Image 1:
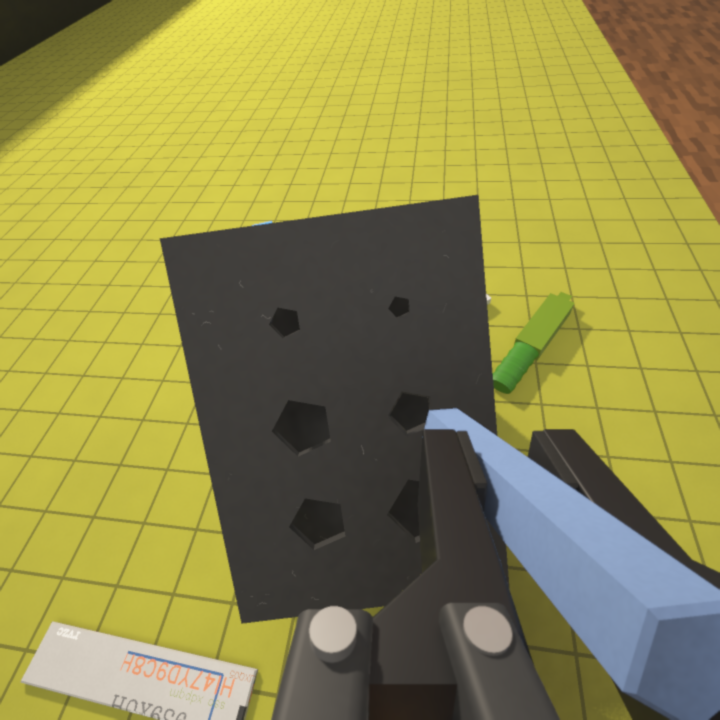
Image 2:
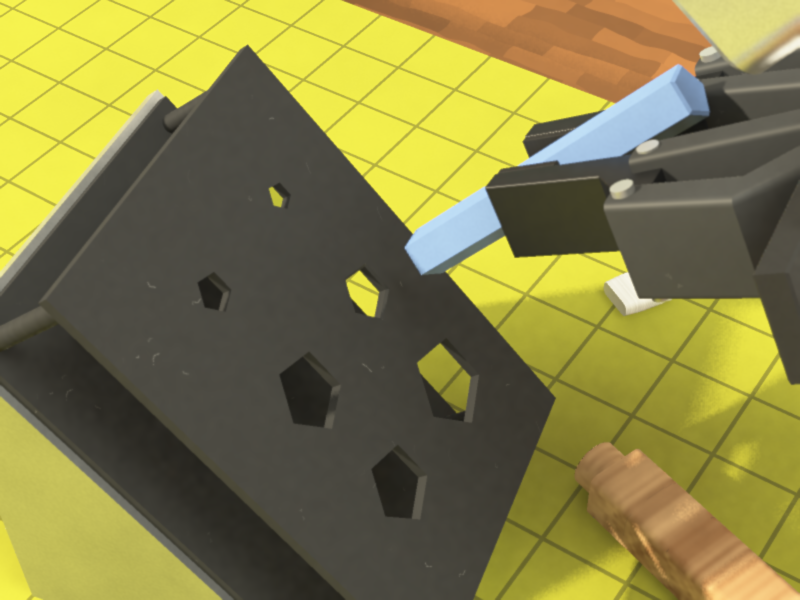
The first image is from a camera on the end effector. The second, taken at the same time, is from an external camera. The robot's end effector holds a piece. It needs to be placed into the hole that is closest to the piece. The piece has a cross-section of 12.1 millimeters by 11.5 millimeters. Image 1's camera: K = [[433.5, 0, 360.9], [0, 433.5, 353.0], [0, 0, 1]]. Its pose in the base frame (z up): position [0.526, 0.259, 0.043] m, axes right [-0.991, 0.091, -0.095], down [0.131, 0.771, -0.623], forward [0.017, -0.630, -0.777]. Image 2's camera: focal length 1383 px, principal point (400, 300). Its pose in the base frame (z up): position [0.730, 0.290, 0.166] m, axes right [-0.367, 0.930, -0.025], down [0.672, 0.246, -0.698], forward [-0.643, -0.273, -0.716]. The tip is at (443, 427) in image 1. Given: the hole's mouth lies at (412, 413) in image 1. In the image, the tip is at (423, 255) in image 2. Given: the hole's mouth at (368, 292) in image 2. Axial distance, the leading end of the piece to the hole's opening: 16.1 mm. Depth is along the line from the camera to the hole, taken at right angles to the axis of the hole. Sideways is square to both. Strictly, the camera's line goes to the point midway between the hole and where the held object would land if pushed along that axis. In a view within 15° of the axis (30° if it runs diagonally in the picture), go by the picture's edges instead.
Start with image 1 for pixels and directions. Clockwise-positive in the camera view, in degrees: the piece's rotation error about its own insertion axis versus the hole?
-14°
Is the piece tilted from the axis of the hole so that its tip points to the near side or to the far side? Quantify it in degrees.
Far side, 4 deg
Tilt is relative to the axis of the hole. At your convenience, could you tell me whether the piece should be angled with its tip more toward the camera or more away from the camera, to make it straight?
Toward
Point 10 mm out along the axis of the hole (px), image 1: (416, 424)
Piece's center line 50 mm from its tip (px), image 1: (527, 507)
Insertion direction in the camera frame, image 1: [-0.01, -0.18, 0.98]
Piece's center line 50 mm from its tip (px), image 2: (577, 160)
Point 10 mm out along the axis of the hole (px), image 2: (396, 281)
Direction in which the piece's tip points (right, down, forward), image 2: [-0.65, 0.38, 0.65]
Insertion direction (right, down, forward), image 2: [-0.69, 0.26, 0.67]
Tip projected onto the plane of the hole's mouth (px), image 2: (377, 273)
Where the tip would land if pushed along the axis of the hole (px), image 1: (433, 409)
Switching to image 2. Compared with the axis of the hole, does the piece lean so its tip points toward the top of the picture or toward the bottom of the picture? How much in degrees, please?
Down, 7 deg
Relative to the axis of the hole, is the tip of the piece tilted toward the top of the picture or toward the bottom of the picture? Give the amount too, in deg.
Down, 7 deg
